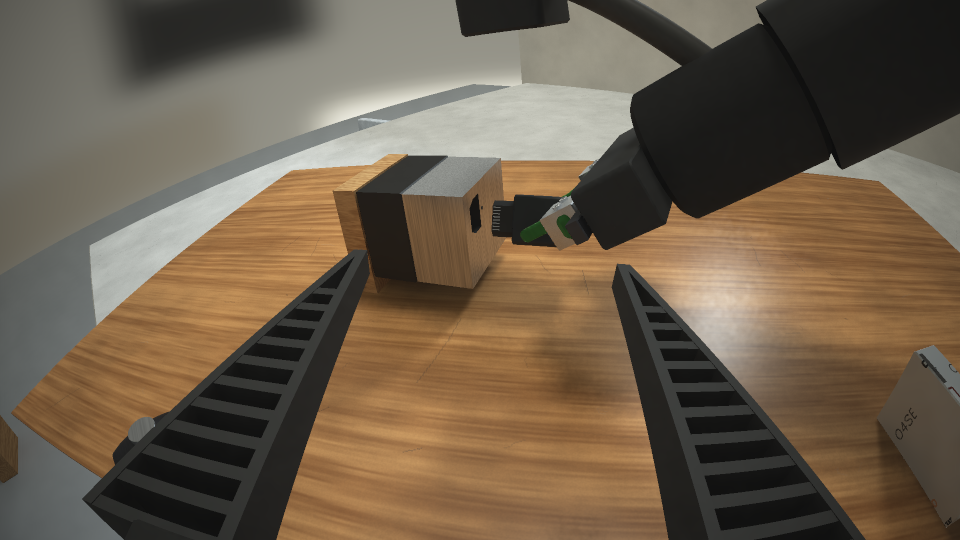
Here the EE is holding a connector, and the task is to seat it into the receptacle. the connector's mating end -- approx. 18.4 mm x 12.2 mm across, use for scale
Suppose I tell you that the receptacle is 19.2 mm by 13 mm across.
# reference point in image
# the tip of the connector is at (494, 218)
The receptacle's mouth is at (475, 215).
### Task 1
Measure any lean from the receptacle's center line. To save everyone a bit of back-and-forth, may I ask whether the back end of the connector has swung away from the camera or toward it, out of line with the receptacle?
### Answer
Away
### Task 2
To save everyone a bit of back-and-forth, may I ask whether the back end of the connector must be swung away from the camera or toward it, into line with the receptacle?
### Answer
Toward
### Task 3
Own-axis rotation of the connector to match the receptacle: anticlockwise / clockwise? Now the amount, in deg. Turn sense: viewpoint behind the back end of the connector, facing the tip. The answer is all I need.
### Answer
26.5 degrees anticlockwise
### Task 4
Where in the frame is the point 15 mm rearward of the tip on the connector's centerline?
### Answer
(523, 219)
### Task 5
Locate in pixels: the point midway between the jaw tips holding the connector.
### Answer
(534, 224)
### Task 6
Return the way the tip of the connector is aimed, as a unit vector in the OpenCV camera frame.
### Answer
[-0.98, -0.07, 0.19]
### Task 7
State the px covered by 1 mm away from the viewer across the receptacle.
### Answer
0.7
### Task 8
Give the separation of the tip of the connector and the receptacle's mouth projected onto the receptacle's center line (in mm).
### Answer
9.6
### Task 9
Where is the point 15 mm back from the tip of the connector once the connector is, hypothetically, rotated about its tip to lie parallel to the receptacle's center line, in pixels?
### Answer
(522, 220)
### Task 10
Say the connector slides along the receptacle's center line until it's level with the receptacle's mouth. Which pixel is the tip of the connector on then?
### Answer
(476, 217)
